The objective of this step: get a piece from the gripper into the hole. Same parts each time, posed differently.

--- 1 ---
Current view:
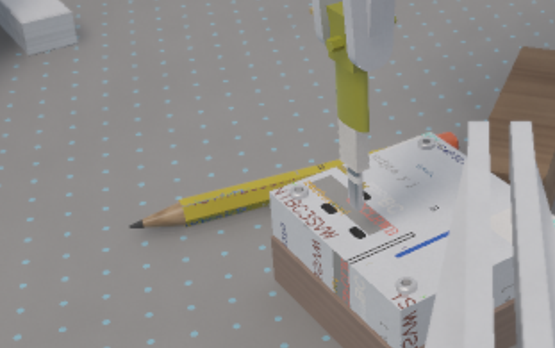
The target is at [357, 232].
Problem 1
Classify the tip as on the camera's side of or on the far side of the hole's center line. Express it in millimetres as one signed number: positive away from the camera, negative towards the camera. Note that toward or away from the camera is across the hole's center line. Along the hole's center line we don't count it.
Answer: 0
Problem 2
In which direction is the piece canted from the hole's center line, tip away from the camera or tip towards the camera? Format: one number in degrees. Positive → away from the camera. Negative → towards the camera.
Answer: 0
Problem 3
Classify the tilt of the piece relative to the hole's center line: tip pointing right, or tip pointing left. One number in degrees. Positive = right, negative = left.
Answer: 0
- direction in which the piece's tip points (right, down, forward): [-0.03, 0.87, 0.50]

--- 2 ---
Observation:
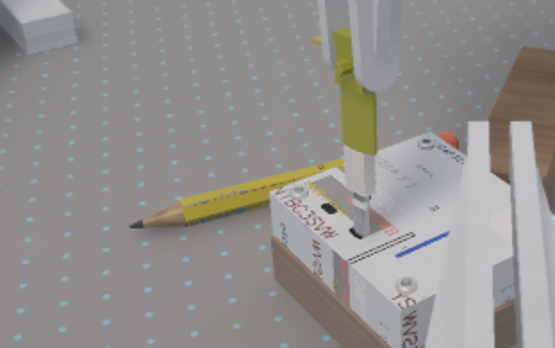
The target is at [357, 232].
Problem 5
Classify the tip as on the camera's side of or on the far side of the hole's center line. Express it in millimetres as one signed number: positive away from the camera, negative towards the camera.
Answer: -1
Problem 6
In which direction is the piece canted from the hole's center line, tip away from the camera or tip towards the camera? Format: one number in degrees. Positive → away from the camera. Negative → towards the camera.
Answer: -6
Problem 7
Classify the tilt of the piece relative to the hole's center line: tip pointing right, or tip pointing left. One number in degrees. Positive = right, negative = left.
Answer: 0
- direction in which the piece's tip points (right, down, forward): [-0.02, 0.91, 0.41]

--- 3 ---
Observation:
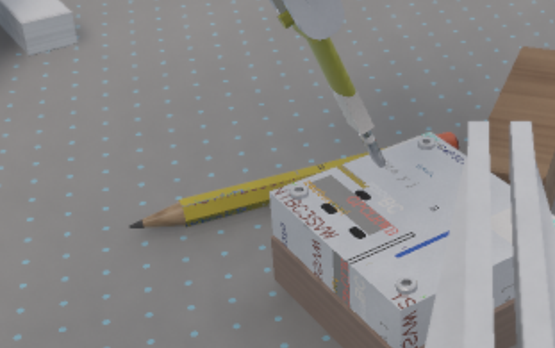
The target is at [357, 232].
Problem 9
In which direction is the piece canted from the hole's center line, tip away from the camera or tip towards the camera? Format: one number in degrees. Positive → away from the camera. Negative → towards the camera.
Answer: 6
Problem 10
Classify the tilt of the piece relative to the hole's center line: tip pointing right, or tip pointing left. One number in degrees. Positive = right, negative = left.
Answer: 20
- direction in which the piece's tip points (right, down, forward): [0.31, 0.75, 0.58]

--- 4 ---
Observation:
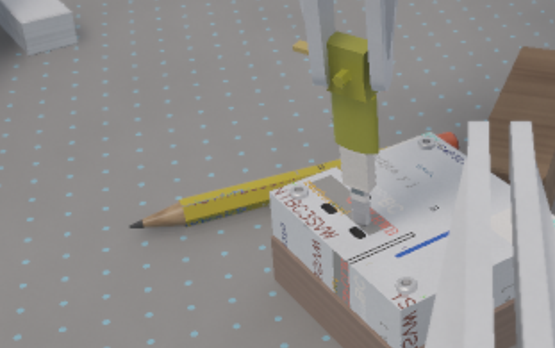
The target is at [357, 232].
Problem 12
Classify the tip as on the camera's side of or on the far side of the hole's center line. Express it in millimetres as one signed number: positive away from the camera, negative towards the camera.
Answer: 1
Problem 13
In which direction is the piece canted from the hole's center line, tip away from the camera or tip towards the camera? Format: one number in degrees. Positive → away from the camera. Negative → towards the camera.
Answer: 6
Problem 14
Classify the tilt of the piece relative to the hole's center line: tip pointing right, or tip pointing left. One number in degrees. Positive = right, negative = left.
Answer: 1
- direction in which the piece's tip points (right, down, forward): [-0.01, 0.81, 0.58]

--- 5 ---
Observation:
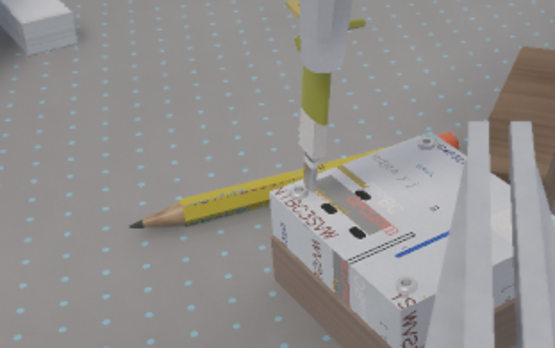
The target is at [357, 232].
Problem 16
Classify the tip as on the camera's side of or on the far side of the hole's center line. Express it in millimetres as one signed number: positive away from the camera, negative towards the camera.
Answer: 17
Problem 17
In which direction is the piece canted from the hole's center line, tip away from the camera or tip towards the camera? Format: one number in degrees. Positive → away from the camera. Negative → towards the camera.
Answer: 6
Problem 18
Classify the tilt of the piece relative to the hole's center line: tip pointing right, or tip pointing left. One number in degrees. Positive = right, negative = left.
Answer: -6
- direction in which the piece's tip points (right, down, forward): [-0.14, 0.81, 0.57]

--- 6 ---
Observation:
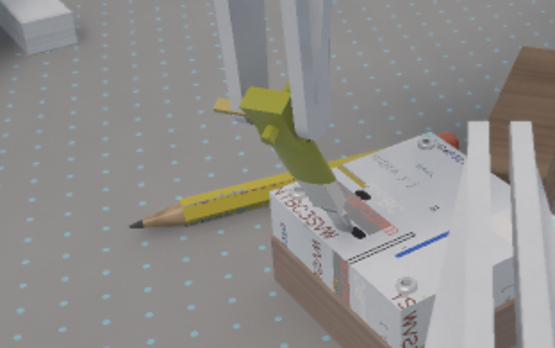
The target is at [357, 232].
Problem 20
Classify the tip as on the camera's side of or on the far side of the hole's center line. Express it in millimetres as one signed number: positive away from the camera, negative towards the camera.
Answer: -2
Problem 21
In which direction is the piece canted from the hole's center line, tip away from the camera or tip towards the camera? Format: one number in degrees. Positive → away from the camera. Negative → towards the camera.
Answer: 21
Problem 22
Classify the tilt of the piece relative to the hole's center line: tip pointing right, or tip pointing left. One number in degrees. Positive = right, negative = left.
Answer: 17
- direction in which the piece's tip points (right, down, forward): [0.23, 0.59, 0.78]

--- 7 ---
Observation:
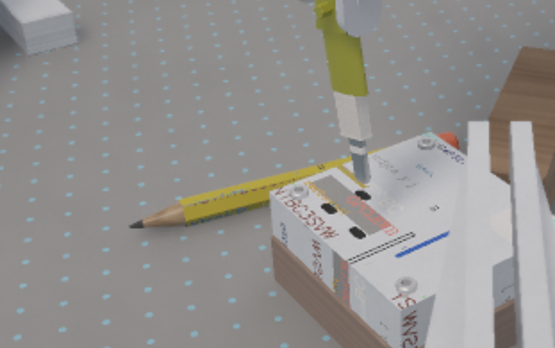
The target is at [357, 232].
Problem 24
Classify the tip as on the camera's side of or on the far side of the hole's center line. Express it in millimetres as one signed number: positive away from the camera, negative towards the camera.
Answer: 4
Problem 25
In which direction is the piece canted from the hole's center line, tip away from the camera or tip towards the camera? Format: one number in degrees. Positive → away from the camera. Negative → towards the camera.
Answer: -7
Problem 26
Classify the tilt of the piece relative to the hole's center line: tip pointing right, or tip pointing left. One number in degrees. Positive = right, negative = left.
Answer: 6
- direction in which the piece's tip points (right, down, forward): [0.10, 0.91, 0.40]

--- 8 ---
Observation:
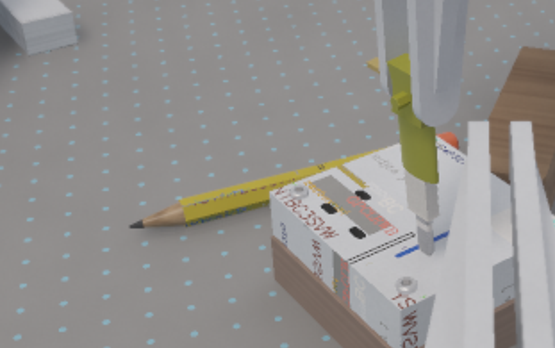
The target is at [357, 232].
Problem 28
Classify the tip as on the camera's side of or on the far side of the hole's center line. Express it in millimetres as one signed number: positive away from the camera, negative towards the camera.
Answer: -9
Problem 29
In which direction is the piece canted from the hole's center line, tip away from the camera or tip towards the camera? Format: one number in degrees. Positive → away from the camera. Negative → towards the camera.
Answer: 3
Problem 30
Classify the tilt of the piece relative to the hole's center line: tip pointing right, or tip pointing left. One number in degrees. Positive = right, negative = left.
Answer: 4
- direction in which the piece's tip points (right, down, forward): [0.04, 0.83, 0.55]
